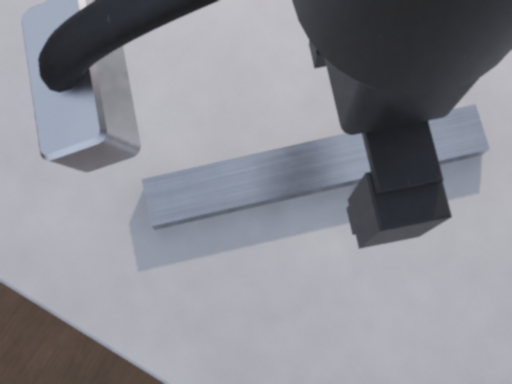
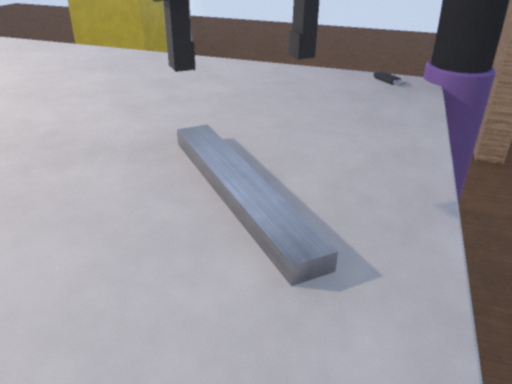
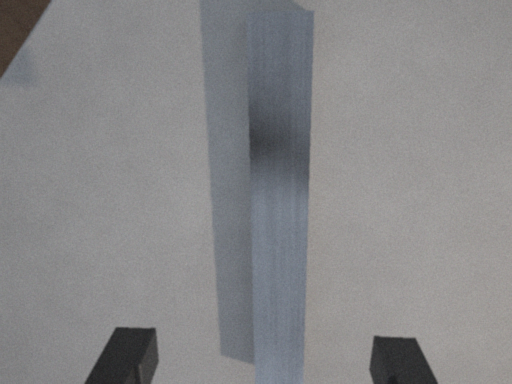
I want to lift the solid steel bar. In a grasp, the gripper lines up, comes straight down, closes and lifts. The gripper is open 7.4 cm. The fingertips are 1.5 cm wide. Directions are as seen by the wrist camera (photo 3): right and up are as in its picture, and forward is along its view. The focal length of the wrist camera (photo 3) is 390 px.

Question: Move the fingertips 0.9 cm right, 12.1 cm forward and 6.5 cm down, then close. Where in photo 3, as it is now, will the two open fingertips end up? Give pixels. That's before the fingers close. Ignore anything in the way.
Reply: (217, 371) and (330, 375)

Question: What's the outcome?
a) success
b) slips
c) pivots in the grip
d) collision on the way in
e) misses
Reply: c
